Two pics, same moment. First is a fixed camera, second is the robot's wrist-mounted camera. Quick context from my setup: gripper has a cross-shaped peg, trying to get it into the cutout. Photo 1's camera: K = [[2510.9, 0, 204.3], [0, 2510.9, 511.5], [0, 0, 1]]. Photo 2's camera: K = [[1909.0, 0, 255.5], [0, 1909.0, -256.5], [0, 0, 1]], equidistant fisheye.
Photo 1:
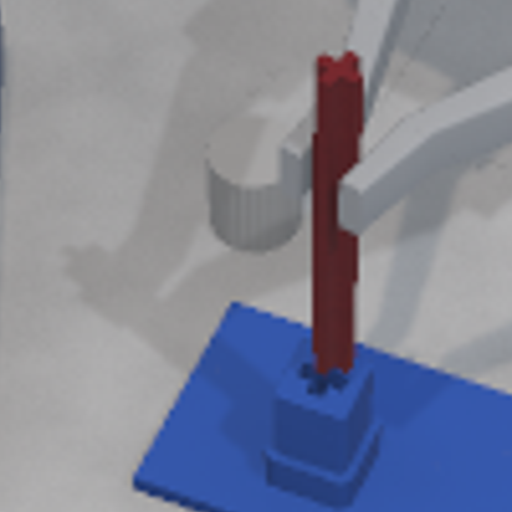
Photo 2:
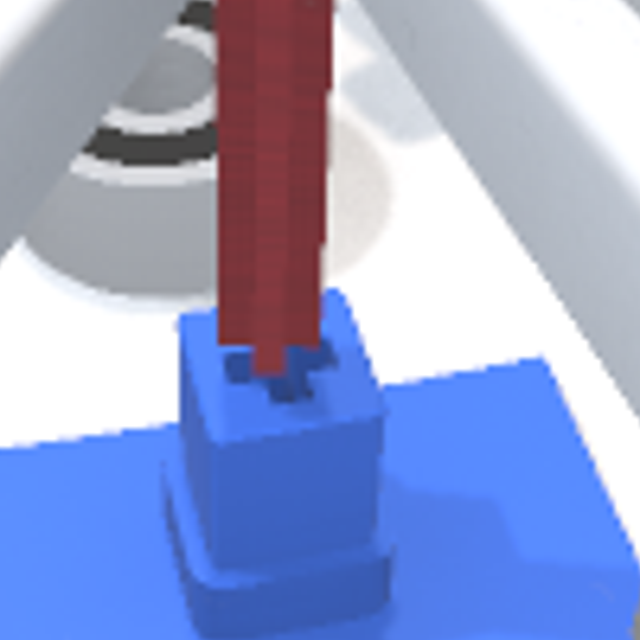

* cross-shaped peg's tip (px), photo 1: (332, 359)
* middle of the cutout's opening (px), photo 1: (323, 377)
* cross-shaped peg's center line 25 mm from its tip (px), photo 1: (334, 280)
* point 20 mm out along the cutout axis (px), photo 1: (324, 315)
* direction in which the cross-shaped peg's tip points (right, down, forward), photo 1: [0.03, 0.55, 0.83]
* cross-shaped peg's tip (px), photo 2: (269, 335)
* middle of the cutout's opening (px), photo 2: (279, 360)
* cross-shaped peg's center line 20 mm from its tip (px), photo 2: (272, 170)
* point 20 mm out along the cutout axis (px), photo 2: (283, 203)
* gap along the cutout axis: 5.1 mm
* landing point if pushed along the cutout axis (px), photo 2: (268, 373)
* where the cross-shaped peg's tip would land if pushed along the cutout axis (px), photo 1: (332, 374)

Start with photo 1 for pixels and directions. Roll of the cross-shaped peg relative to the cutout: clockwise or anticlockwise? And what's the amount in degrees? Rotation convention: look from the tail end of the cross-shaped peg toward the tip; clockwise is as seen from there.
14.1 degrees clockwise

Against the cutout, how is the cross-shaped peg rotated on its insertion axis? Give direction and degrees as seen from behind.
Clockwise 14.1°

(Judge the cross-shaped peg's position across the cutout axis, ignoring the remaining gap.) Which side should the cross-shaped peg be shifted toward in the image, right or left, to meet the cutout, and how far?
Left, 1.7 mm

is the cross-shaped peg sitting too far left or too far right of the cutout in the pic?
too far right
